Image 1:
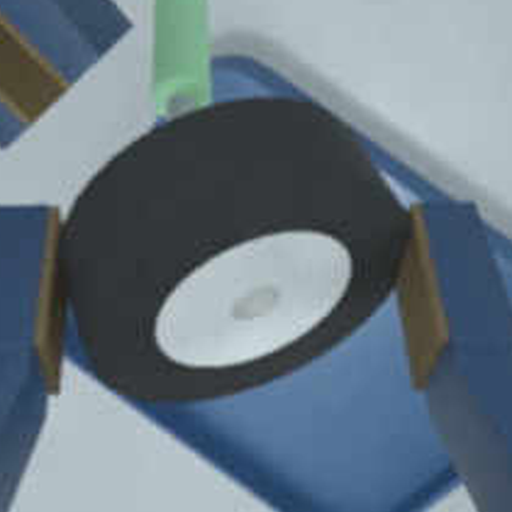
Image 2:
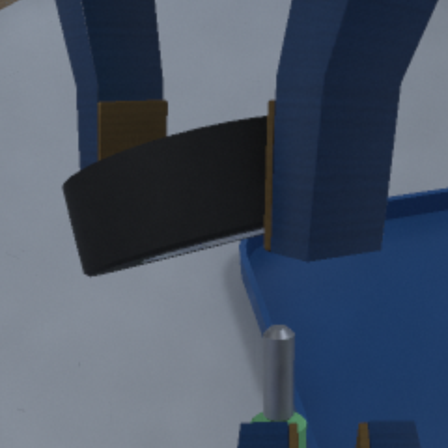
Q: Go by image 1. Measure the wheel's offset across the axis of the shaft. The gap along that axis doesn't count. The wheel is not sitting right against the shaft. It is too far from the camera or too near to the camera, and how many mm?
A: Too near to the camera, by 11 mm.

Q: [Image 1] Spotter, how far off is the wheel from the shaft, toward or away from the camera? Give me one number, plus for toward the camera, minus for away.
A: +11 mm

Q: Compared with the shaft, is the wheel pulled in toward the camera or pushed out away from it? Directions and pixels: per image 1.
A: Pulled in

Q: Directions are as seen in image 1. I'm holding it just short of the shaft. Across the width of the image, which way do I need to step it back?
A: To the left.

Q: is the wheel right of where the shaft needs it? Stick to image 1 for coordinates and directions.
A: yes

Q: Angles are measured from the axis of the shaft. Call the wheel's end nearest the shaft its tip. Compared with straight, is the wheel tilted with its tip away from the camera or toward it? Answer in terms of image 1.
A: It's tilted with its tip away from the camera.

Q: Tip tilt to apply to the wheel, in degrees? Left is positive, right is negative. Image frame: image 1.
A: -19°
